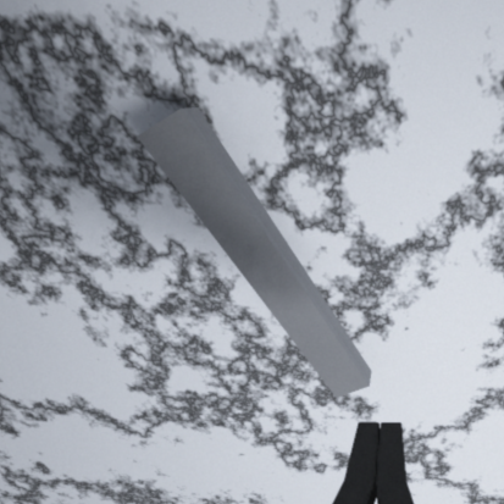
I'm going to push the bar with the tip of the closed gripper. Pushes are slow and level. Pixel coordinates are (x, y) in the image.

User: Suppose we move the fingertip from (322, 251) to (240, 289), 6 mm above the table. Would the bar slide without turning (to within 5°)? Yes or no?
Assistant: No
